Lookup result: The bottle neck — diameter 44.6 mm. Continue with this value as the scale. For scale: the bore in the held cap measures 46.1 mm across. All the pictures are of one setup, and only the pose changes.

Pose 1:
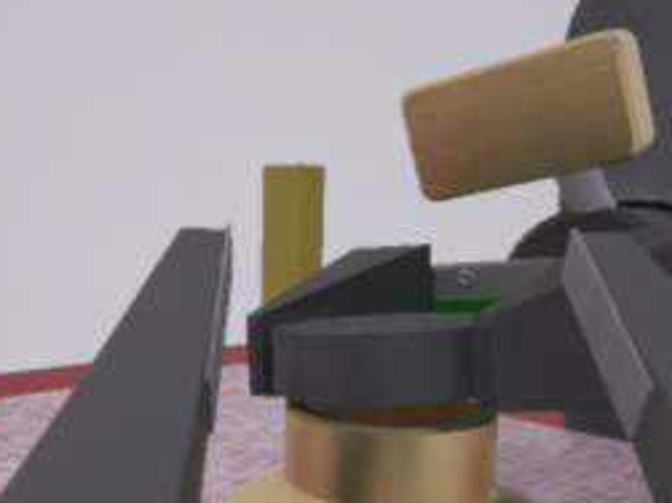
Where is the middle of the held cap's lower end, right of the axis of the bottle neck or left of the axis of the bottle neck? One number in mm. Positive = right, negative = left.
0.0

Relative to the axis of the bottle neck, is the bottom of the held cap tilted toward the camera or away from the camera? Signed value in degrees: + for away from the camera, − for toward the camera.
-2.5

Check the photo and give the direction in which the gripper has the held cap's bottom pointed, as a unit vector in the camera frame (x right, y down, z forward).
[0.06, 1.00, 0.05]

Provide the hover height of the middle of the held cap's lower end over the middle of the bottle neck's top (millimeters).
3.7 mm

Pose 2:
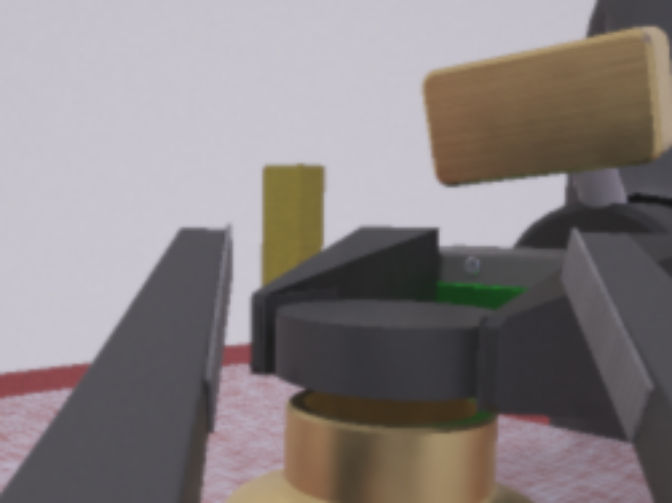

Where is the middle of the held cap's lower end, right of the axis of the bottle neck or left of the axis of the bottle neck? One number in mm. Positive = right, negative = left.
0.0

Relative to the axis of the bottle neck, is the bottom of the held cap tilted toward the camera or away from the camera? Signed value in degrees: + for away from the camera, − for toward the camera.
0.0

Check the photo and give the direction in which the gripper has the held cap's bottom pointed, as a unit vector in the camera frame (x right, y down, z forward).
[-0.02, 0.99, 0.10]

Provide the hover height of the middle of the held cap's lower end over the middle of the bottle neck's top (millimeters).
5.8 mm

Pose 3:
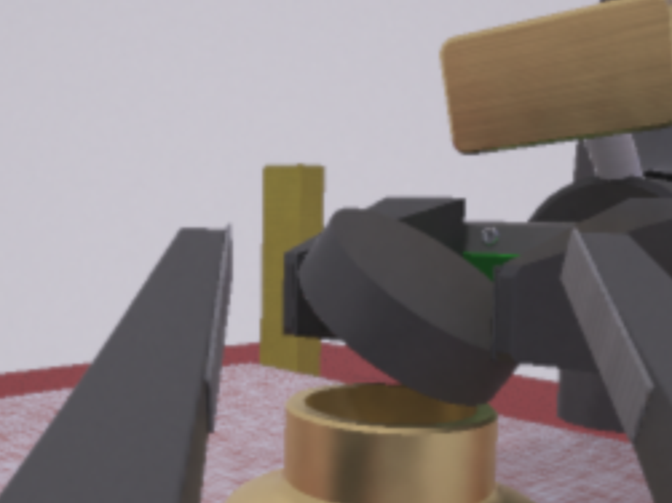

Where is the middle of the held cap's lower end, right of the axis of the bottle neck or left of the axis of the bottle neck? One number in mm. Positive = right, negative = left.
+1.1

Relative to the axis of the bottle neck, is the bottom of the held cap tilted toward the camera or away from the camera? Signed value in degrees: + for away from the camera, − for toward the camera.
+17.7

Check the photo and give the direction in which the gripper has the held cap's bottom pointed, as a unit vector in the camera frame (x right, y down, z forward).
[-0.48, 0.77, 0.42]

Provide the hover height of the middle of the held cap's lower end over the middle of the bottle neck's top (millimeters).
16.1 mm

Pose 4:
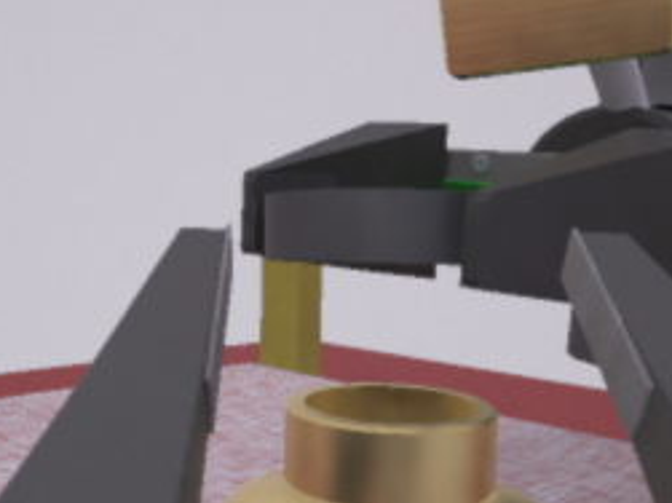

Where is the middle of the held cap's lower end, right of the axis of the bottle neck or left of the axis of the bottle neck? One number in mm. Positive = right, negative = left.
-2.7

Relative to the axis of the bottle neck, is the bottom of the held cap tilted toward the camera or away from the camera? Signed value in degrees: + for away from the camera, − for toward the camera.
-3.0

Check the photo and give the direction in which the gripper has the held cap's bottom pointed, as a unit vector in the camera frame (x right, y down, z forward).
[-0.02, 1.00, 0.05]

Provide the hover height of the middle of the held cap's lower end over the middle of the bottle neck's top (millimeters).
29.6 mm

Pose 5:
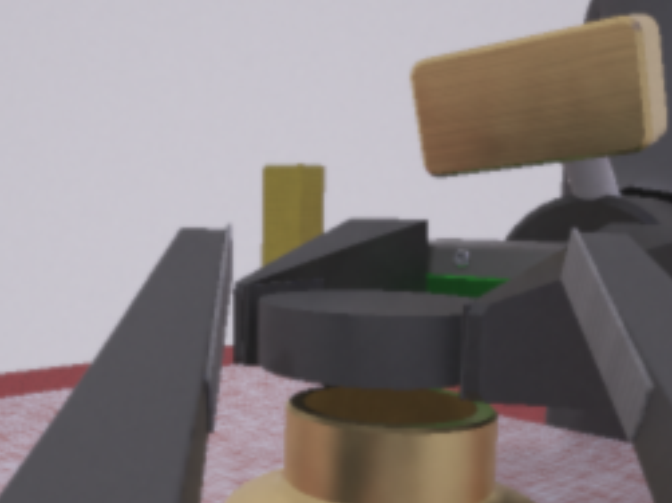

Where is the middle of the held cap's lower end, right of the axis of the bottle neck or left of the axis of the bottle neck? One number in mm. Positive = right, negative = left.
-3.4

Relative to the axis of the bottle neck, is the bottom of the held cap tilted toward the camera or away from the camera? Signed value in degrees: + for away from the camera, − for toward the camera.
0.0

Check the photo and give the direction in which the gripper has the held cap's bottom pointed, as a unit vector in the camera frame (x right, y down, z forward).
[-0.02, 0.99, 0.10]

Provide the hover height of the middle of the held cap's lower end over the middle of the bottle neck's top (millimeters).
8.3 mm

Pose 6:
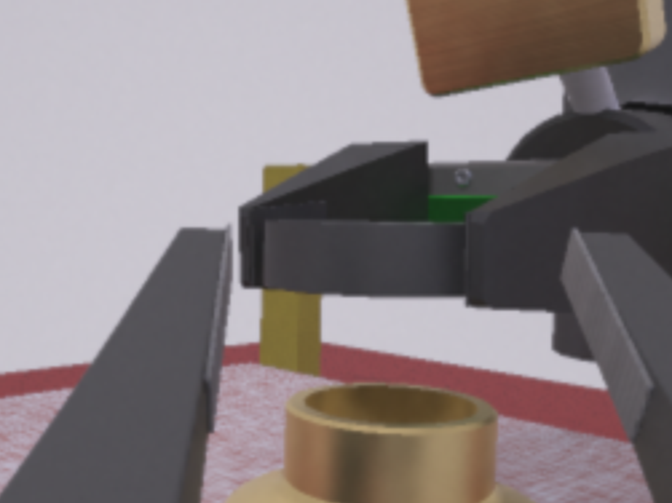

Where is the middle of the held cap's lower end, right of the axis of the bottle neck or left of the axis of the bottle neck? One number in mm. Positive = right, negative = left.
-3.1

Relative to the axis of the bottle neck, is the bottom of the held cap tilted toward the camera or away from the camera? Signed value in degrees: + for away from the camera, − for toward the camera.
0.0

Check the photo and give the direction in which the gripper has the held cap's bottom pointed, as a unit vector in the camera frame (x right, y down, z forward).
[-0.02, 0.99, 0.10]

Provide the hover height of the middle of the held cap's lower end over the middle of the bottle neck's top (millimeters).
24.5 mm

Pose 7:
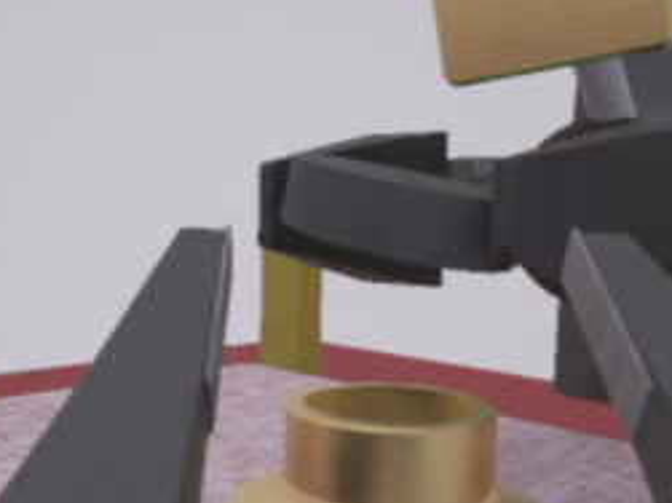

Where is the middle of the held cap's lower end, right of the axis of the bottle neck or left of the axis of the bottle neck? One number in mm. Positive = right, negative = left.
0.0

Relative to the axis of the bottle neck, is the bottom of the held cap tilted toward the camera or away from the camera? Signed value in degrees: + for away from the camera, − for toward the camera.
+6.0

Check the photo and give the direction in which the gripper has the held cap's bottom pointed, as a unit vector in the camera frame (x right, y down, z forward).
[-0.19, 0.95, 0.23]

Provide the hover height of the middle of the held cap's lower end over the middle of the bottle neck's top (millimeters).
34.2 mm

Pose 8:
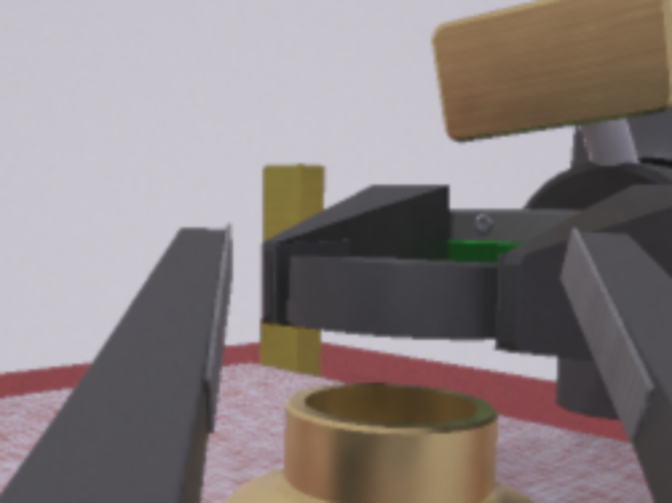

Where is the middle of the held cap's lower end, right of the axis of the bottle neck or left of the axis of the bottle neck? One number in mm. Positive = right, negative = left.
+2.5

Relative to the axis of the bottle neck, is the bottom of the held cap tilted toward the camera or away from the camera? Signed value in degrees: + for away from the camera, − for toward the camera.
-2.1

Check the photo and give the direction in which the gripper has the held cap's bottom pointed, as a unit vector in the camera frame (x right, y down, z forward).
[-0.04, 1.00, 0.07]

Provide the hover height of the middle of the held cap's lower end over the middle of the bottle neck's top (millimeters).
16.7 mm
